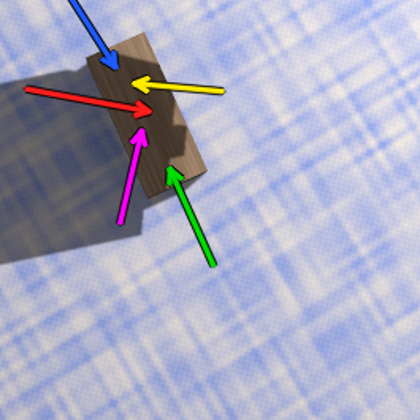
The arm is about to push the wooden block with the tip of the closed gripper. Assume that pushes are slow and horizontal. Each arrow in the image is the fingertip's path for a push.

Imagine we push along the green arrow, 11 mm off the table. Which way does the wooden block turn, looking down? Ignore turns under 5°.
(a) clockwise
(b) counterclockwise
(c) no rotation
c
